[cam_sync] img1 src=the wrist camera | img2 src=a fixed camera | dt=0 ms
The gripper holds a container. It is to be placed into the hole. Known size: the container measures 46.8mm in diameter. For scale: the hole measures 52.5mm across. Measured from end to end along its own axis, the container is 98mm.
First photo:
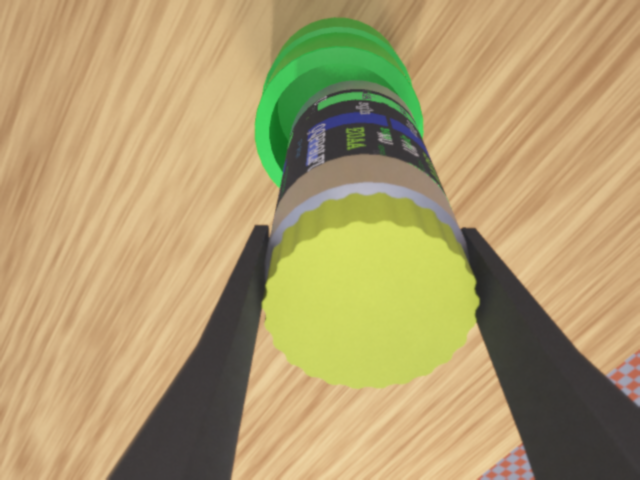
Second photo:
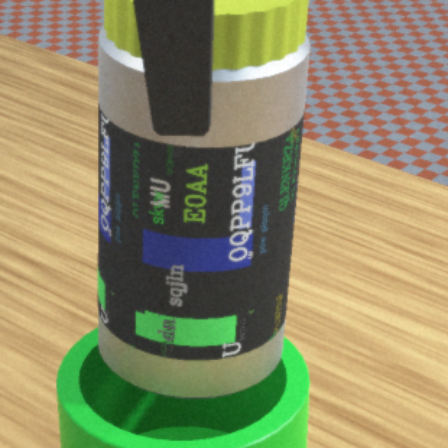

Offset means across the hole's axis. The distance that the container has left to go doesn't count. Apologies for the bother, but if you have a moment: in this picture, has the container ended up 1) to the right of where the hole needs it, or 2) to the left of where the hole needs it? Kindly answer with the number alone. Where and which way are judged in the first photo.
1

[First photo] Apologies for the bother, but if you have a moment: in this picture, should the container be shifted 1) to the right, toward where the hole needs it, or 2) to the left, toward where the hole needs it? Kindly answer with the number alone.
2

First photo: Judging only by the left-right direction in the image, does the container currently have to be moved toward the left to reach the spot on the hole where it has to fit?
Yes

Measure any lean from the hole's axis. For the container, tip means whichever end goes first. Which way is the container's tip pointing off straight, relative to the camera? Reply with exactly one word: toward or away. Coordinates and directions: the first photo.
toward

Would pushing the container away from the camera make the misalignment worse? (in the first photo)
Yes
